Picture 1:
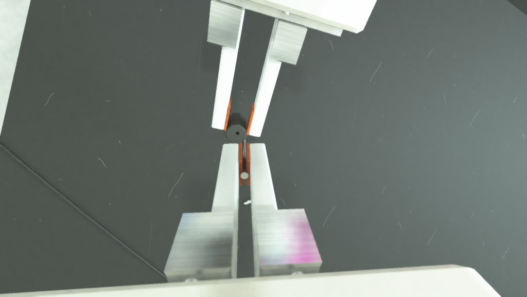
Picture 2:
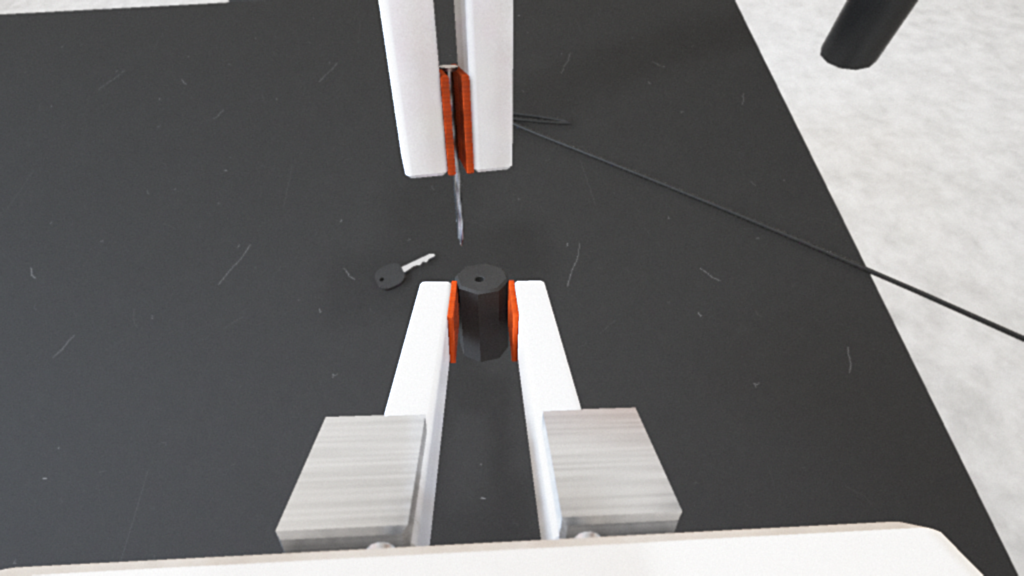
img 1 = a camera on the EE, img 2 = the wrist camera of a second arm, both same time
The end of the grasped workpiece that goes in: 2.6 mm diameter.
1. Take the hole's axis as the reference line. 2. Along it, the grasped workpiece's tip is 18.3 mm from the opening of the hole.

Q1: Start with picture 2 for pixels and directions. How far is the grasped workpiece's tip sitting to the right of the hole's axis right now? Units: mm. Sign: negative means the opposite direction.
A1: -6
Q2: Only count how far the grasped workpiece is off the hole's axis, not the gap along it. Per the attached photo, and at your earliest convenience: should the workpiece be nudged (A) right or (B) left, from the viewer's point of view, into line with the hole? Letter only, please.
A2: A
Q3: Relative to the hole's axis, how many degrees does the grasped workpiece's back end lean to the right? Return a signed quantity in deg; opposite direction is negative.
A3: 0
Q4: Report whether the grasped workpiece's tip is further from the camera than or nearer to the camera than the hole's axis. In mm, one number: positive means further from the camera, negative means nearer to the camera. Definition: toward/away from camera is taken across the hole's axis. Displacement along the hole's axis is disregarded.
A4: -4
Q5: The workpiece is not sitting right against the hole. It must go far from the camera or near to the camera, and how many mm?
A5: Far from the camera, by 4 mm.
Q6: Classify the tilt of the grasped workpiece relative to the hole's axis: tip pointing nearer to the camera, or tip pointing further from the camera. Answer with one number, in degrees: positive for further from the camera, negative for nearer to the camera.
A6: 0
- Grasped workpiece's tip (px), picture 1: (244, 138)
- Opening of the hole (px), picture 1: (237, 133)
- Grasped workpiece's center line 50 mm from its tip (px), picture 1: (244, 167)
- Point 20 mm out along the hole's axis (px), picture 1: (236, 142)
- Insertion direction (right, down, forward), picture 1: [-0.08, -0.48, 0.88]
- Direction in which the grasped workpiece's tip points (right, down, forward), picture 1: [-0.08, -0.47, 0.88]
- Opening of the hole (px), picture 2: (479, 278)
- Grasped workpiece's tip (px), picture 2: (461, 245)
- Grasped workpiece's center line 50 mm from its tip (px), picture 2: (451, 103)
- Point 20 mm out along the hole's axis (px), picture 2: (477, 235)
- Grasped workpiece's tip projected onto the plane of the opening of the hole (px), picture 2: (464, 284)
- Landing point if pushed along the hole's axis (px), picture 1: (244, 131)
